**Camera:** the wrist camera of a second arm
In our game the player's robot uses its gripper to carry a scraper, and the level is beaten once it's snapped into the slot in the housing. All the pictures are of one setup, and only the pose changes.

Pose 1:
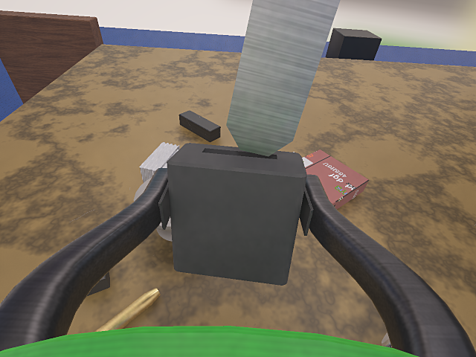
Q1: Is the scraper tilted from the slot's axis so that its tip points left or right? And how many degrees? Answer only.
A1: Left, 10 degrees

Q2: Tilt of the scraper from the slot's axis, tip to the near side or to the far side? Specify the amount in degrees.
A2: 0 degrees

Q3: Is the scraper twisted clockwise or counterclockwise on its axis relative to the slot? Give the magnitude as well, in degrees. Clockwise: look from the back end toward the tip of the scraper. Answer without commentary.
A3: Counterclockwise, 5 degrees

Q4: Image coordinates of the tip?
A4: x=254, y=152

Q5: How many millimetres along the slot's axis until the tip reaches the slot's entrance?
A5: 1.1 mm

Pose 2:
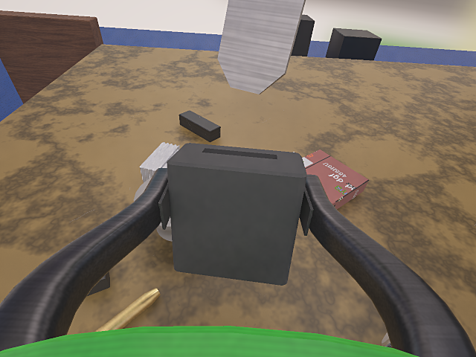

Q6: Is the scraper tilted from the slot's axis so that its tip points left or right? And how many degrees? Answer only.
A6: Left, 10 degrees

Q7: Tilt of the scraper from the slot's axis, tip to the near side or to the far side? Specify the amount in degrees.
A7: Near side, 6 degrees

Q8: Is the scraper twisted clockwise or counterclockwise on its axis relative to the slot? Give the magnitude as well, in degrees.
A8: Clockwise, 19 degrees

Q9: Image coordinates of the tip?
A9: x=244, y=90

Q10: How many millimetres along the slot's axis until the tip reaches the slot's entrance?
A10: 22.8 mm

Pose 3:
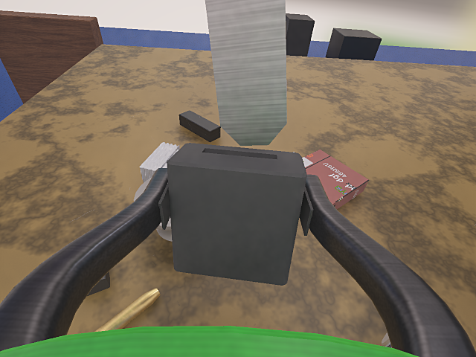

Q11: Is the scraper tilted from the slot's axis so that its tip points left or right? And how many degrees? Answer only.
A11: Right, 8 degrees

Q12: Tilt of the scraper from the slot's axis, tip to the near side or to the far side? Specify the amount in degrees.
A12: 0 degrees

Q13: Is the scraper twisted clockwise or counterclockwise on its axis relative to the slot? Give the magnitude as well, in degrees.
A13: Clockwise, 5 degrees

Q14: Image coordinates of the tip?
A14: x=254, y=145

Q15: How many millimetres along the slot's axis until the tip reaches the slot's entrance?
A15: 3.1 mm

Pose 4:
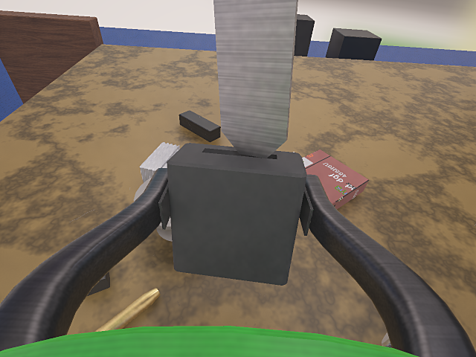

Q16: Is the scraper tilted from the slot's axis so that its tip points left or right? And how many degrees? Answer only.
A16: Right, 4 degrees

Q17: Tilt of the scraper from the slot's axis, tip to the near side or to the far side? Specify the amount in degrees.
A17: Far side, 6 degrees

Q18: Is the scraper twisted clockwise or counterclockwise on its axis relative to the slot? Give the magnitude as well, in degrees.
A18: Clockwise, 20 degrees

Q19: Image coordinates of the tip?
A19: x=252, y=155

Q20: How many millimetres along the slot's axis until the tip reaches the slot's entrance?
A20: 0.6 mm

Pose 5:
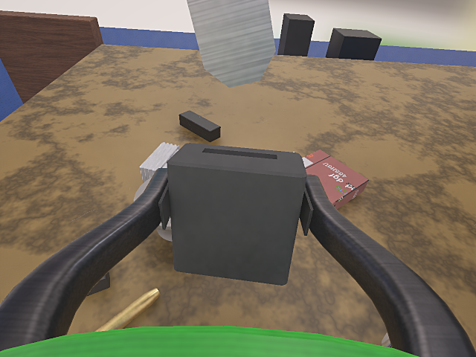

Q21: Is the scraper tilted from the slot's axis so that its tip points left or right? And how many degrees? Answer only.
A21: Right, 16 degrees

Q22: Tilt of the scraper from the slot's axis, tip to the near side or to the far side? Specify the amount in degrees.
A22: Near side, 1 degree

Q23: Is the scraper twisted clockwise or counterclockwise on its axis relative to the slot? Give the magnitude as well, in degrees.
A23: Counterclockwise, 7 degrees

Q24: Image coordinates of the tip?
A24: x=244, y=84

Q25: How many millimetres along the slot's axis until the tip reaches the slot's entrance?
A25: 24.6 mm

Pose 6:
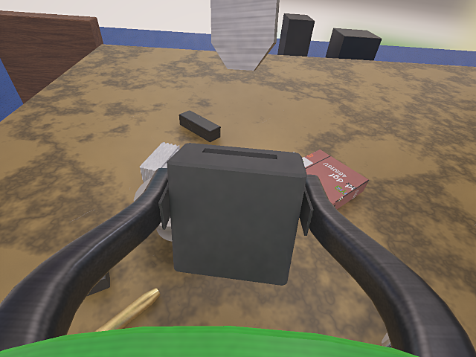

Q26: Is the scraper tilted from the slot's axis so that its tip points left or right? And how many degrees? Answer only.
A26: Right, 2 degrees

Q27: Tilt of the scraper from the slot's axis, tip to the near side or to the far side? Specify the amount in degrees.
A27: 0 degrees

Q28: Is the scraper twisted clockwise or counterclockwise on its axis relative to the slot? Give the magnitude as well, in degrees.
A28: Clockwise, 30 degrees

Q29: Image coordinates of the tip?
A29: x=240, y=69

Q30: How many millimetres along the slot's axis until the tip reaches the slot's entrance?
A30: 29.3 mm

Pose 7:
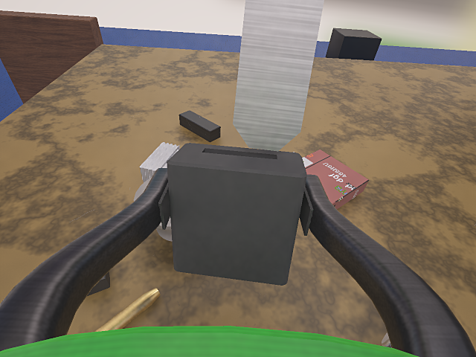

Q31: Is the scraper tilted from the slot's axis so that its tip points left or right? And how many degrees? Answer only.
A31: Left, 3 degrees

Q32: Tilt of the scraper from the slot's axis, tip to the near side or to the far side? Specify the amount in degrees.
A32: Near side, 9 degrees

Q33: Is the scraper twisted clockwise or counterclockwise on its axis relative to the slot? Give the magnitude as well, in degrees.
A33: Counterclockwise, 3 degrees

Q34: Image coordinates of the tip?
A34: x=263, y=149

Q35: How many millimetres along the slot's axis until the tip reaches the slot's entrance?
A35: 2.5 mm

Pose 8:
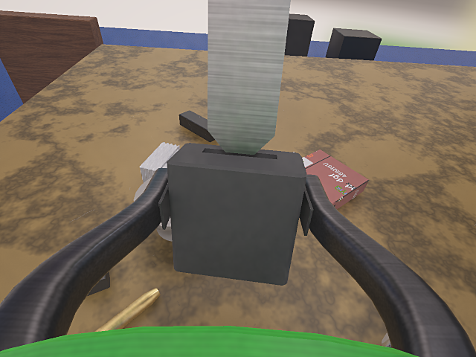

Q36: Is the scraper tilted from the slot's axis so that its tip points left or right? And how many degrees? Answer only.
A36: 0 degrees

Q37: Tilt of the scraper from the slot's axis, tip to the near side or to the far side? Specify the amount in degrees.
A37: 0 degrees

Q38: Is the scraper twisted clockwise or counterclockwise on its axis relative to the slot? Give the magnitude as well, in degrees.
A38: 0 degrees

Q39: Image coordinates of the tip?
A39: x=239, y=153

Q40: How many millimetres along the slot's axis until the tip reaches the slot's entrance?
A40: 0.2 mm
